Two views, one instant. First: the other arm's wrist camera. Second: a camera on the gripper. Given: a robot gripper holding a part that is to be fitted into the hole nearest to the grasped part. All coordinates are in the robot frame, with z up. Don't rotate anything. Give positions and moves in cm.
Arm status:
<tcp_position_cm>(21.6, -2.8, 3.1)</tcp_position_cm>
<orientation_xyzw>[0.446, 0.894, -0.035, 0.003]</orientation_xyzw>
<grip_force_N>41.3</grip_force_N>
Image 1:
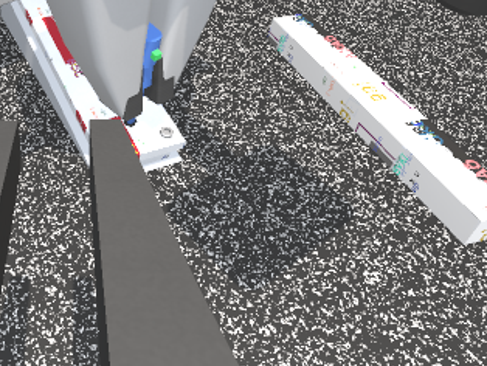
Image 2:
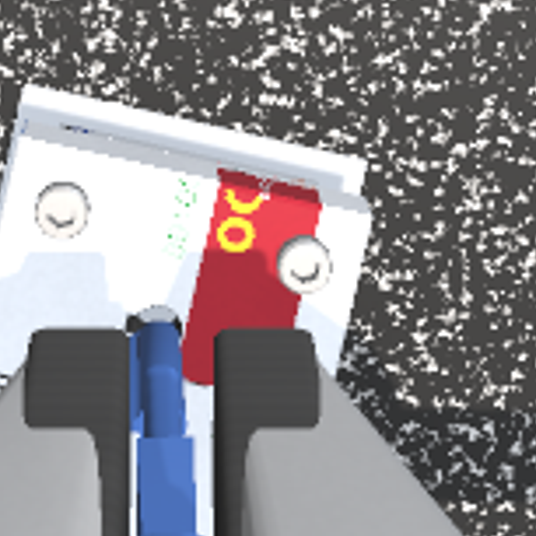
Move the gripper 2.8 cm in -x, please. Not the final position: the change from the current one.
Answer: (-2.8, 0.0, 0.0)
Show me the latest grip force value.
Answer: 41.3 N
